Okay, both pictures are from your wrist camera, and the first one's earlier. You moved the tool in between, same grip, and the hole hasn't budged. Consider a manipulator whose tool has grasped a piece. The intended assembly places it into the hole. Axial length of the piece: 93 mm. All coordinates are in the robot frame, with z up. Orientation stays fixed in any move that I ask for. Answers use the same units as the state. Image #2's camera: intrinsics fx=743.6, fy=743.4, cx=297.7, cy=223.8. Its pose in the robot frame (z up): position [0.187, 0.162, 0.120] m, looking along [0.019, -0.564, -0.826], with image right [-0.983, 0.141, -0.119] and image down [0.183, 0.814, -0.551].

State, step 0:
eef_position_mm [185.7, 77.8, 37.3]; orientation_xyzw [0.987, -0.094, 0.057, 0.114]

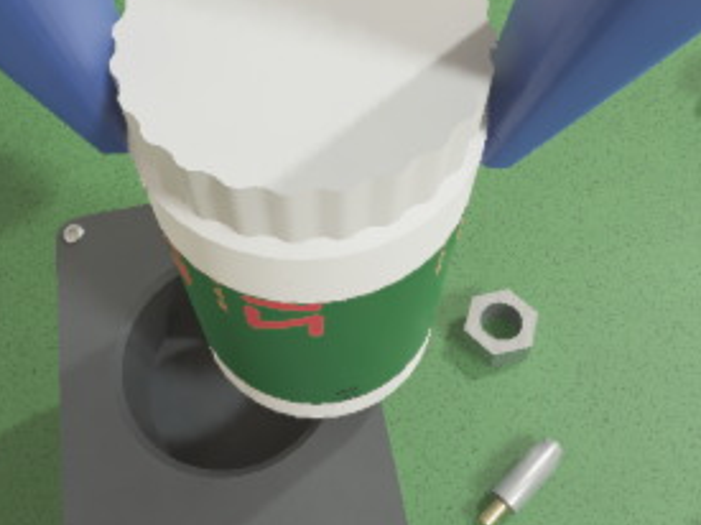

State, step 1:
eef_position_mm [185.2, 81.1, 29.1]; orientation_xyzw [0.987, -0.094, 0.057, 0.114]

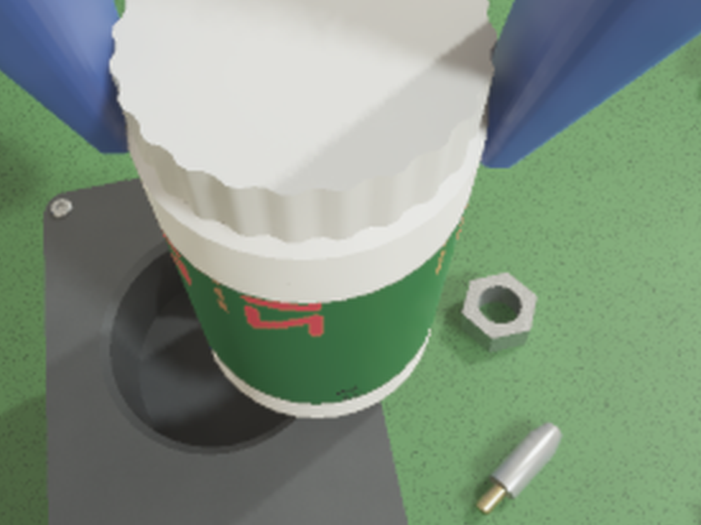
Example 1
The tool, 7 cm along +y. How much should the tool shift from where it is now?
[0.0, 70.0, 0.0]
